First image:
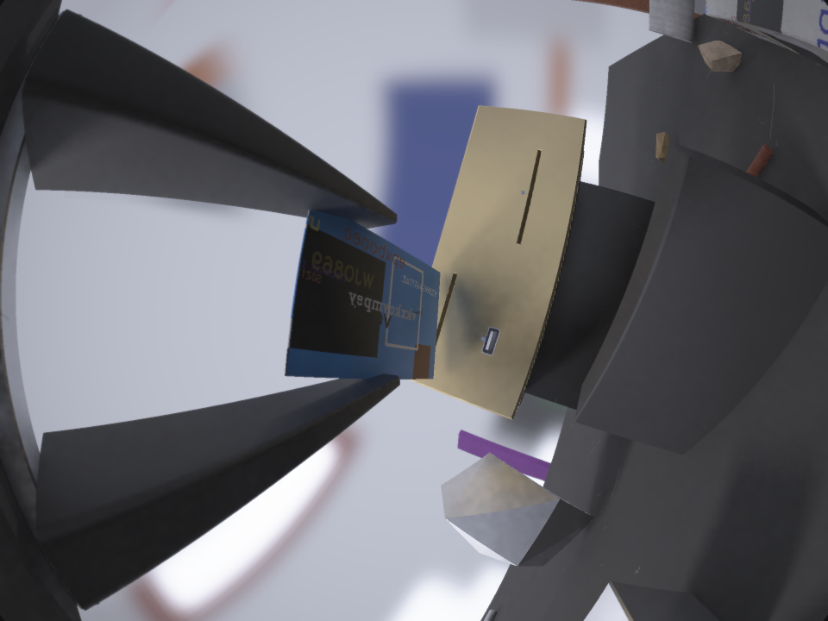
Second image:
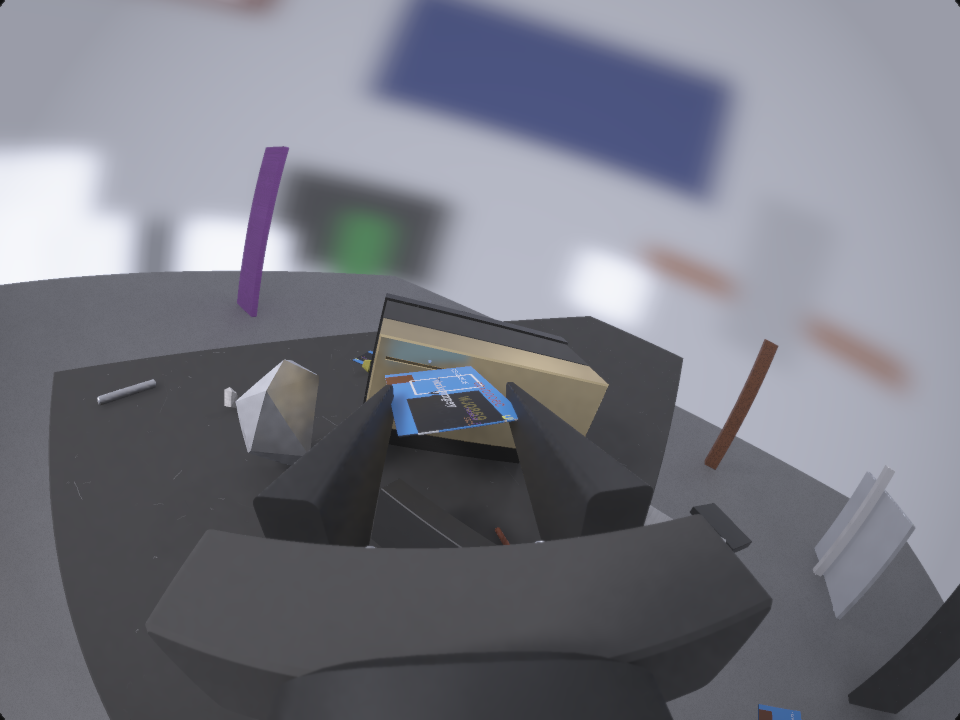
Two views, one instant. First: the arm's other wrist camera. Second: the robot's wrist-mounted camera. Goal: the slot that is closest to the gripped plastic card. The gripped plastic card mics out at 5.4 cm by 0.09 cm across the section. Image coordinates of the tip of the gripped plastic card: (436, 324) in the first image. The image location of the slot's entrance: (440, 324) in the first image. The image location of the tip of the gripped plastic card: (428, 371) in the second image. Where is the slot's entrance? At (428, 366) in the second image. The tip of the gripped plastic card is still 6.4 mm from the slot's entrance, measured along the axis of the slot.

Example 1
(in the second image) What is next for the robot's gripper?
Tilt the gripped plastic card's back end 7.6° left and 7.6° away from the camera, pivoting on its tip. Turn it 16.7° clockwise, as seen from its back end. Then guide it straight in.
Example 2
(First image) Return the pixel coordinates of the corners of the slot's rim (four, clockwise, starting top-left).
(453, 274), (456, 275), (427, 373), (424, 372)
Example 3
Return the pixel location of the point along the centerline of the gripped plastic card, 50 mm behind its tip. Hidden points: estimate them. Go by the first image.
(373, 305)
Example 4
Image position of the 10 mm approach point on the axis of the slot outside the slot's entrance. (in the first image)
(433, 324)
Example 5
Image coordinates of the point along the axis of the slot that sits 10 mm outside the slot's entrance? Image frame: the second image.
(429, 373)
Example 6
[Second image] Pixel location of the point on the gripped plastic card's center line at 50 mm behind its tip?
(445, 398)
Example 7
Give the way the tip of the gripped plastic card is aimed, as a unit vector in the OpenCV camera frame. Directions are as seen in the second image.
[-0.30, -0.24, 0.92]
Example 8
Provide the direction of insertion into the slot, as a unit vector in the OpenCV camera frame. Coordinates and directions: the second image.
[-0.18, -0.38, 0.91]
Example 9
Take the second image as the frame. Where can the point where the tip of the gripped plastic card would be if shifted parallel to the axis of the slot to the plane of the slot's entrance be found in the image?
(428, 367)
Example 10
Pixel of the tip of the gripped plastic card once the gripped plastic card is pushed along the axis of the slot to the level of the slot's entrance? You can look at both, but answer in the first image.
(440, 324)
